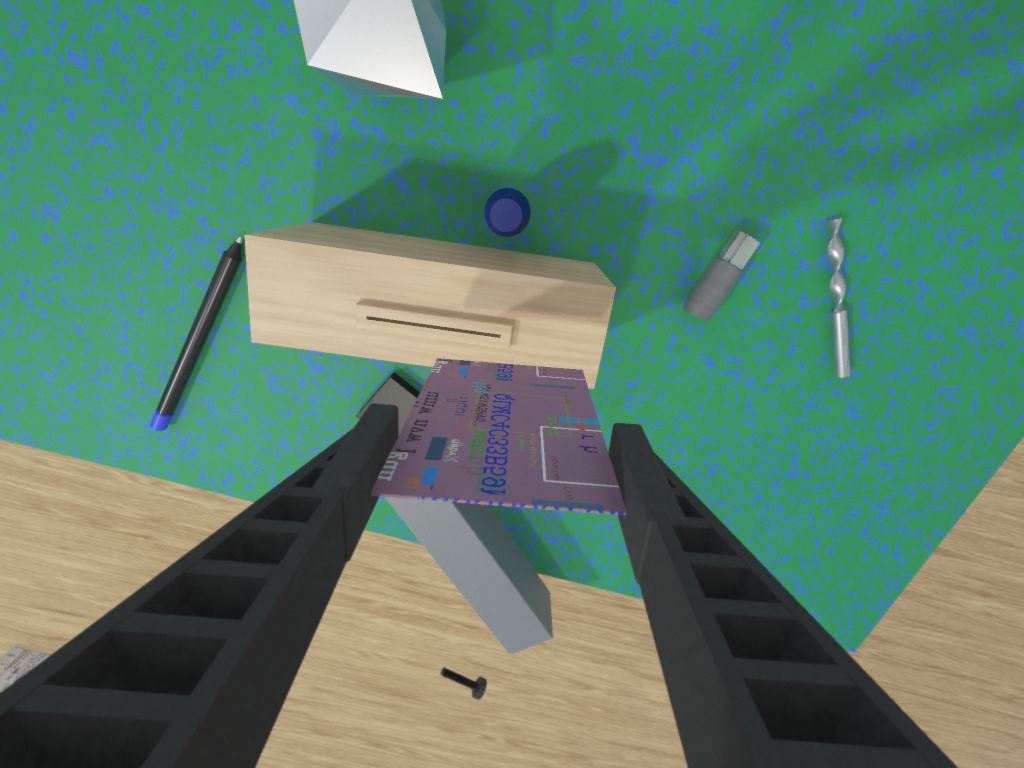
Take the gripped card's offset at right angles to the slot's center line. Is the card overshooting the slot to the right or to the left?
right

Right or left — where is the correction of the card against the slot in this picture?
Left

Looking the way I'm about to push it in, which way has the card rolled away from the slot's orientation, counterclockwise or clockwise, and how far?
Counterclockwise, 3°.
